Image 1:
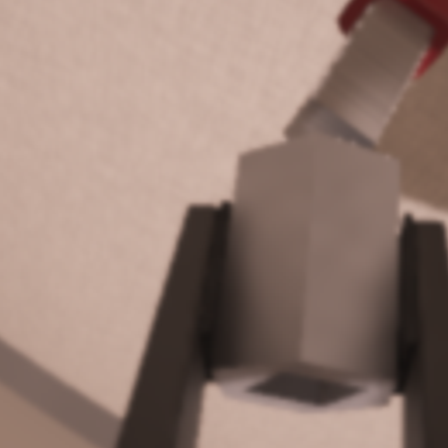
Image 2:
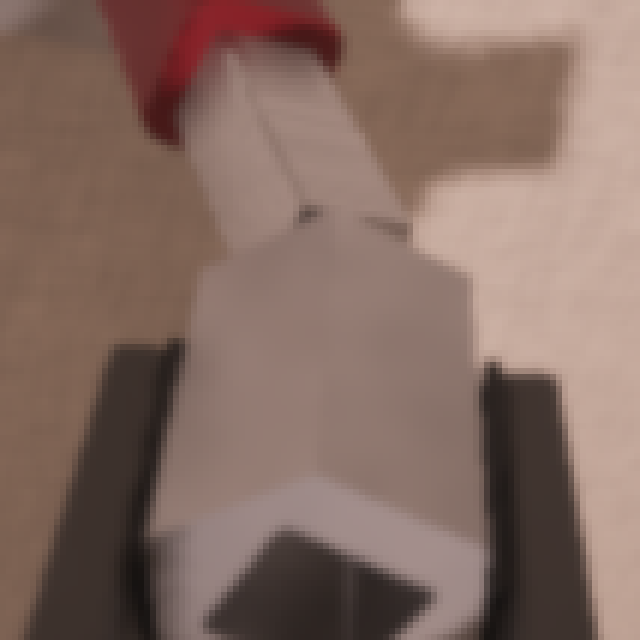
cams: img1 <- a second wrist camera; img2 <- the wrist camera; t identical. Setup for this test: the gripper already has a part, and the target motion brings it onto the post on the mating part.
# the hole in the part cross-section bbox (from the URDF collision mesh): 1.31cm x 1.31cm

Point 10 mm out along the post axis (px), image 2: (368, 340)
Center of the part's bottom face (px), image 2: (336, 333)
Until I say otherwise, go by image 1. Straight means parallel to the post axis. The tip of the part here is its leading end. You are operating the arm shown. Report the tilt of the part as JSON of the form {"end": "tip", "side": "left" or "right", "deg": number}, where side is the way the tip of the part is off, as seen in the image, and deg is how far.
{"end": "tip", "side": "left", "deg": 23}
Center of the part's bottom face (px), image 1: (319, 178)
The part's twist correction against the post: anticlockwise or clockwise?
The twist correction is anticlockwise.
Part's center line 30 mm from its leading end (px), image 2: (319, 576)
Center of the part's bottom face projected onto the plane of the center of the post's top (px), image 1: (340, 142)
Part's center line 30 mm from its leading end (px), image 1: (306, 365)
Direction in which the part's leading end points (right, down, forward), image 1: [0.06, -0.79, 0.61]
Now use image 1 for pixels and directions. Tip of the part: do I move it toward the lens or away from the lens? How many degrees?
Away from the lens, 2°
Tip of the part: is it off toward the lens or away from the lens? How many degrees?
Toward the lens, 2°
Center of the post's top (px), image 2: (332, 267)
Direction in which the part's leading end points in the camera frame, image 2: [0.05, -0.47, 0.88]
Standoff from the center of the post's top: 8.2 mm
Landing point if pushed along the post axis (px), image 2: (308, 273)
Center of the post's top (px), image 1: (327, 138)
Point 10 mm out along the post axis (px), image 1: (300, 182)
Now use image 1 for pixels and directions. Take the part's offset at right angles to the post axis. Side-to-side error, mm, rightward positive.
2.2 mm
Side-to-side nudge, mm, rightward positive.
-2.2 mm
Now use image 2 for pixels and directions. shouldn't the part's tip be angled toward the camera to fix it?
yes
